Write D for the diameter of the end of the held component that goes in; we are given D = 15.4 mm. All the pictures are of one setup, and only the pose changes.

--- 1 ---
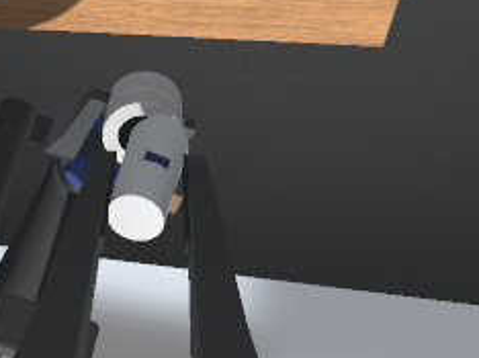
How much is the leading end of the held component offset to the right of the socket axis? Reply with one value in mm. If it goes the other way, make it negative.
7.0
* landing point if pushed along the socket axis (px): [163, 124]

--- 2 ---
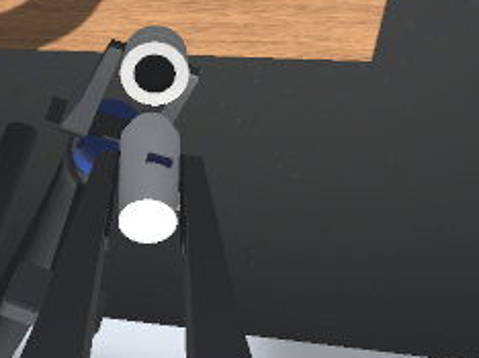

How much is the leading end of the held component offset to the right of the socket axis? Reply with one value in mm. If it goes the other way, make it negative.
-0.3

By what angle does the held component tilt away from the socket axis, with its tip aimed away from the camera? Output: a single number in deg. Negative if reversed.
-7
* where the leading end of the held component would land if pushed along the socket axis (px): [153, 80]

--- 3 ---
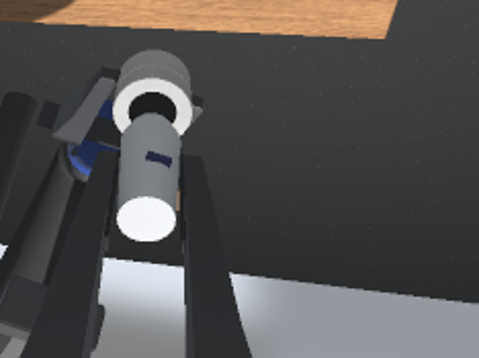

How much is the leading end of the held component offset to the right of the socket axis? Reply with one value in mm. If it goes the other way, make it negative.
0.0

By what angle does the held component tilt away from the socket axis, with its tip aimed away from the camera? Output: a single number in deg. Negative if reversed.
0
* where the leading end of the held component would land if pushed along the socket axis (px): [152, 112]
